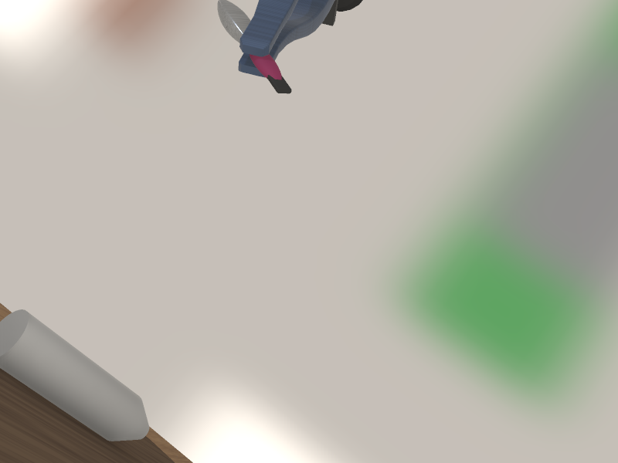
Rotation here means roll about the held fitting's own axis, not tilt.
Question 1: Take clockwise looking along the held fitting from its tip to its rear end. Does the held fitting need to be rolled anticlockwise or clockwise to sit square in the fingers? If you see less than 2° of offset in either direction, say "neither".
anticlockwise
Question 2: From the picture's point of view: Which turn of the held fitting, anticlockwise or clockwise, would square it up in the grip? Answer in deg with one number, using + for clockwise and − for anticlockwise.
-13
